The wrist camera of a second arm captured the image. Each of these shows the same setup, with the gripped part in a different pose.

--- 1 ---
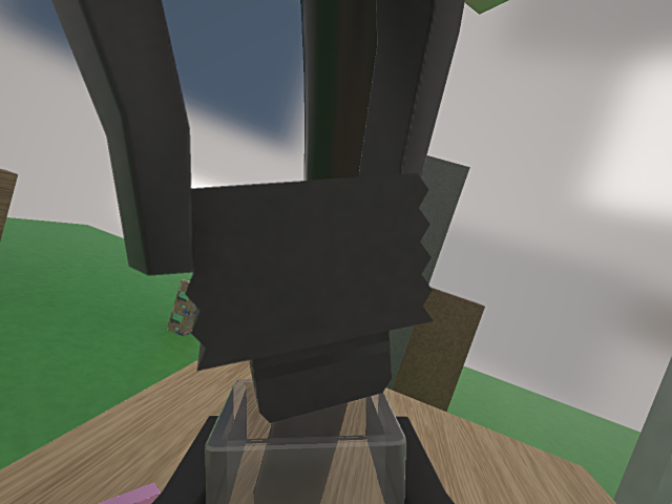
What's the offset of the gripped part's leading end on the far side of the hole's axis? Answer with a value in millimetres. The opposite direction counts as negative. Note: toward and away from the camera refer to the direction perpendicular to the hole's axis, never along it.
-1
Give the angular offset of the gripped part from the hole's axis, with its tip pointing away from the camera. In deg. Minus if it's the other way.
4
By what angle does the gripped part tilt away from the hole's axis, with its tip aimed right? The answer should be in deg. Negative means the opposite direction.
5
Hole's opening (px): [307, 405]
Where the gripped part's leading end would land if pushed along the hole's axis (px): [317, 407]

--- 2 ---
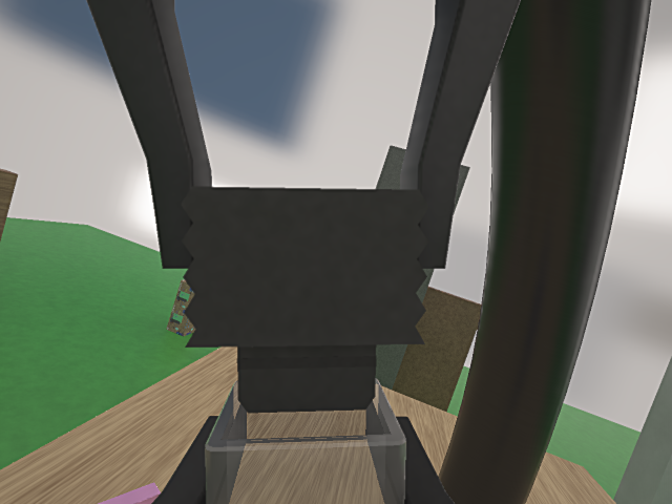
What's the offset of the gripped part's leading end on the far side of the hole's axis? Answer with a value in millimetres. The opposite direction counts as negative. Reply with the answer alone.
0
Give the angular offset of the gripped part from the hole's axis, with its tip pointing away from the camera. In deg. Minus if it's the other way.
0
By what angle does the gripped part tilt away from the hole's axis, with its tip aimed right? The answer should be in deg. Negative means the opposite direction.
0
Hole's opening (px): [307, 405]
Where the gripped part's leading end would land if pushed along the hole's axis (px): [307, 405]
